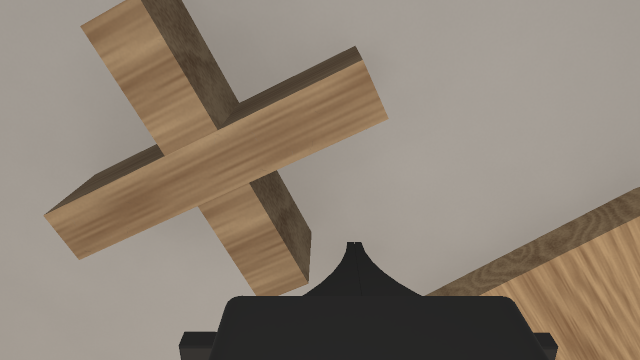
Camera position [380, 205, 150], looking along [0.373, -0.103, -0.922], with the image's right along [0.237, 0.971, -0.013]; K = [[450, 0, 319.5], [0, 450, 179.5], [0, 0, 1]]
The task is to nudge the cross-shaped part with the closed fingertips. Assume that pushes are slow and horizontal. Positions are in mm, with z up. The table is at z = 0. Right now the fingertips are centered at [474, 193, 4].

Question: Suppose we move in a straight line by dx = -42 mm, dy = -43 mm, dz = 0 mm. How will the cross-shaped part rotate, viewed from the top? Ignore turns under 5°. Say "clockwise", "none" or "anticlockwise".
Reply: clockwise

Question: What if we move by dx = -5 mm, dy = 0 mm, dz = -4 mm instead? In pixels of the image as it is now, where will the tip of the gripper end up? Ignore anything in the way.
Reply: [350, 243]

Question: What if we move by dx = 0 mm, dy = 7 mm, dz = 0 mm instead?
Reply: [372, 255]
